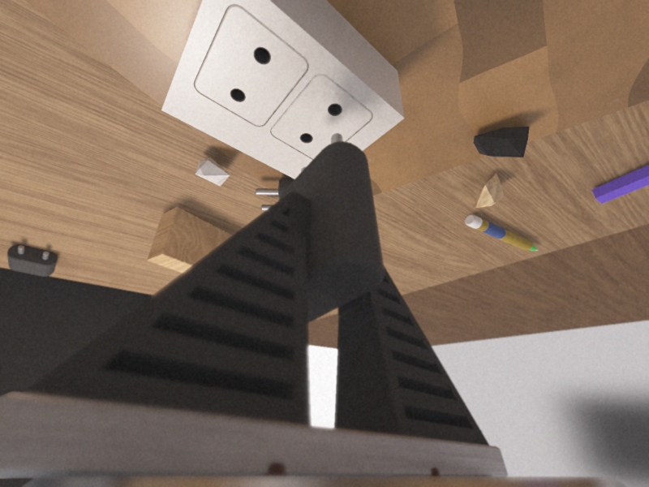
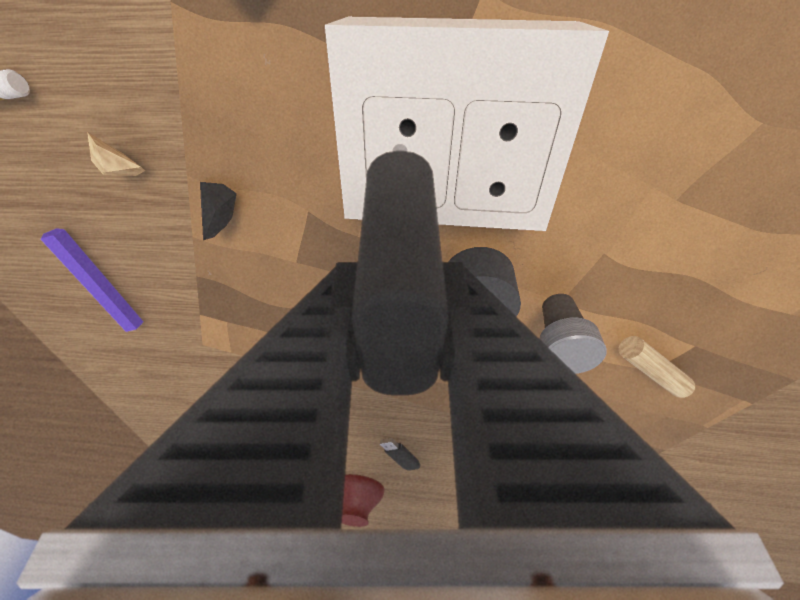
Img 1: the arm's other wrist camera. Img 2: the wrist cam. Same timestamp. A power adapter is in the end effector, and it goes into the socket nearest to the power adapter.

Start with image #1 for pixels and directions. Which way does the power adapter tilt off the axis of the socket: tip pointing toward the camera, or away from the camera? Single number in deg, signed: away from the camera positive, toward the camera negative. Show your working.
If it were straight, the power adapter would be seen about 46° from end-on
It's seen about 34° from end-on
Its tail end leans 46 - 34 = 12° toward the camera, so its tip points away from the camera
Answer: 12
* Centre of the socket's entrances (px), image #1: [319, 124]
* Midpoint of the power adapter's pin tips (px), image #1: [320, 154]
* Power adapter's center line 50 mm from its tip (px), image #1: [319, 259]
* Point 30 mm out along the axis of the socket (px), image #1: [317, 181]
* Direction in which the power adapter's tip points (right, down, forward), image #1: [0.00, -0.78, 0.63]
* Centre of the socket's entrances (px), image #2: [407, 157]
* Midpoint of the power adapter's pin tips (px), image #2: [400, 179]
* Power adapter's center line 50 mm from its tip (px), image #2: [400, 308]
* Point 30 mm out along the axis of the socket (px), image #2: [397, 196]
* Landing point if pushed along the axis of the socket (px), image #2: [405, 159]
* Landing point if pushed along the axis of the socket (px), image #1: [322, 124]
